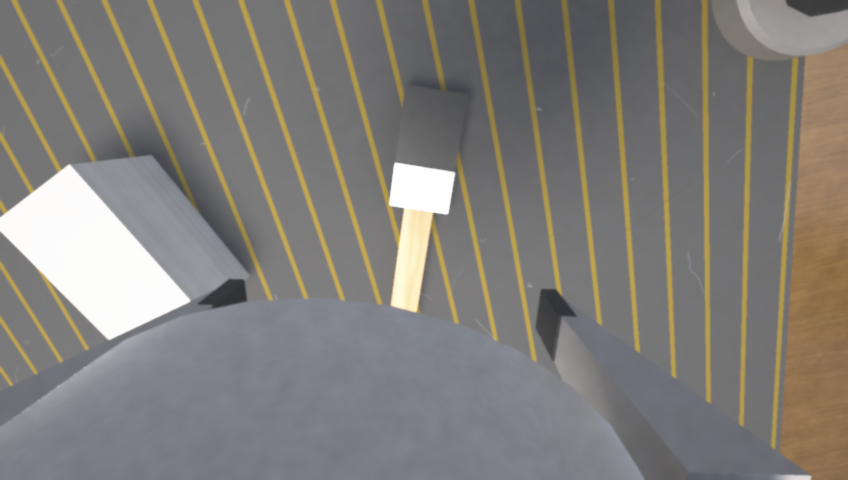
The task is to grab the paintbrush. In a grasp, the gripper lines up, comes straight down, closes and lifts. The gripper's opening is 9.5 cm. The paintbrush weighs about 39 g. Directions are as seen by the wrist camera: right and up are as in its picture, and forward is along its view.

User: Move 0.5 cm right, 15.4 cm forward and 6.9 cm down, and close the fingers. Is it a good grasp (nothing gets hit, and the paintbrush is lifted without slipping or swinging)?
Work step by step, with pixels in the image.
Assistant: Open fingertips: (352, 358) and (480, 362)
Their height above the table: 0.5 cm
Way in: clear.
The fingers overlap it by 0.7 cm from their tips.
Width at the pads: 1.7 cm
Once gripped, the pads press on it head-on.
Weight: about 39 g
Center of mass: (417, 218), 10.7 cm horizontally from the middle of where it's gripped
The pads can hold that.
Answer: Yes

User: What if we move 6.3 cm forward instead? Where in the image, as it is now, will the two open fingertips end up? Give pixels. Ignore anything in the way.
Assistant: (308, 278) and (498, 284)

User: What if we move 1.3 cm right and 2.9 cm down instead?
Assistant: (286, 388) and (576, 397)

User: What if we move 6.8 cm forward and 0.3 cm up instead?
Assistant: (311, 272) and (496, 278)

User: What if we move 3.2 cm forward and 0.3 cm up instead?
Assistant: (284, 279) and (513, 286)

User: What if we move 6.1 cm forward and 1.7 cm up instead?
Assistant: (307, 244) and (499, 250)

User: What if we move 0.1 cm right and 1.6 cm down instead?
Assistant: (250, 348) and (540, 357)

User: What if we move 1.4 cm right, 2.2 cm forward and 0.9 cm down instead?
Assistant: (311, 314) and (556, 322)

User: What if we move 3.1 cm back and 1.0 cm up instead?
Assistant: (188, 280) and (575, 293)
